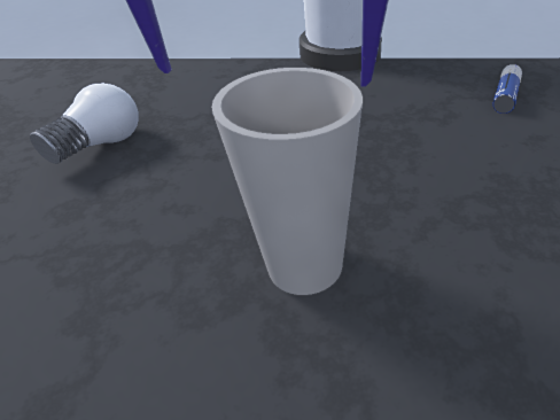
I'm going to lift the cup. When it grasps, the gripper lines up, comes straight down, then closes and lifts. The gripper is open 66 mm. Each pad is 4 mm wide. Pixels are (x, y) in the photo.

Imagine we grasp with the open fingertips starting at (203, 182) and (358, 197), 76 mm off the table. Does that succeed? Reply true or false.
false
